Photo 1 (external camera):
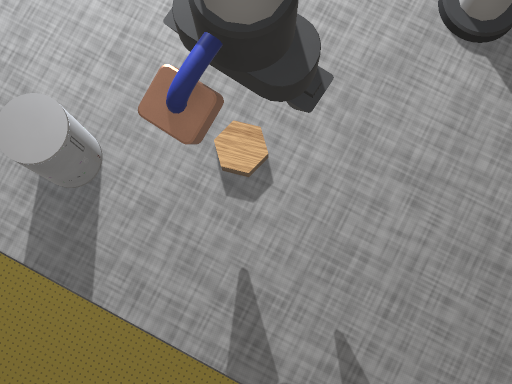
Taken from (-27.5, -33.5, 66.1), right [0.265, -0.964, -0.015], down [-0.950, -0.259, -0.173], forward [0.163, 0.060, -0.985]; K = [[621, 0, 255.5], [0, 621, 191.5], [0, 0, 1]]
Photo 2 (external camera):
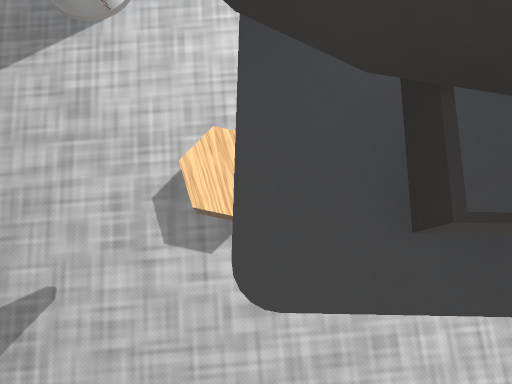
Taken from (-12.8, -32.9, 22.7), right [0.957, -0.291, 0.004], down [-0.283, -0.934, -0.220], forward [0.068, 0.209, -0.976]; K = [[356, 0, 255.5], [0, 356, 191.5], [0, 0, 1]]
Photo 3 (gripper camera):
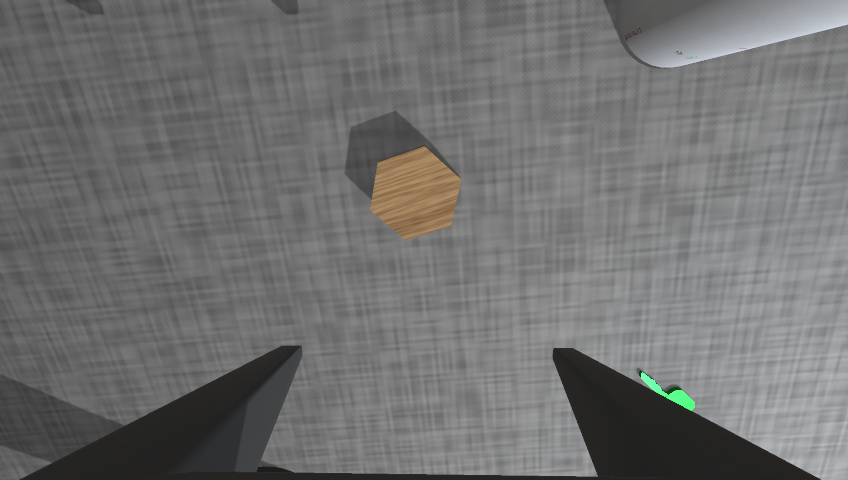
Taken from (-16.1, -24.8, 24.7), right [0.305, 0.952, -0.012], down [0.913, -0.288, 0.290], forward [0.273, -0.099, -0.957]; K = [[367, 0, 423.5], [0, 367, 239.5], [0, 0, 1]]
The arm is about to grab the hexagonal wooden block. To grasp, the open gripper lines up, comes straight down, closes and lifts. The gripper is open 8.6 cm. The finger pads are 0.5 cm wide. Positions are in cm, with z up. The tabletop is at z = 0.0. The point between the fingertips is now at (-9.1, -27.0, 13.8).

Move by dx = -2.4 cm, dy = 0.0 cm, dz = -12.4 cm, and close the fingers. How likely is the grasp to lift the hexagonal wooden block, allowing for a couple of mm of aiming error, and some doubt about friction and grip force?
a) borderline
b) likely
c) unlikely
b

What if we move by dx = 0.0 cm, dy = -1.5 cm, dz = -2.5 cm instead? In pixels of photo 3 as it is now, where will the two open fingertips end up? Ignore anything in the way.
(288, 325) and (497, 327)

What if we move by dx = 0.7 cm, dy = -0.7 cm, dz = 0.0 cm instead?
(291, 371) and (536, 374)

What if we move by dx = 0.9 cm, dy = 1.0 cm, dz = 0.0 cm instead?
(339, 363) and (587, 366)

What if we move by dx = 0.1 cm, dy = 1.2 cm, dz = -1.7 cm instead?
(344, 319) and (569, 321)
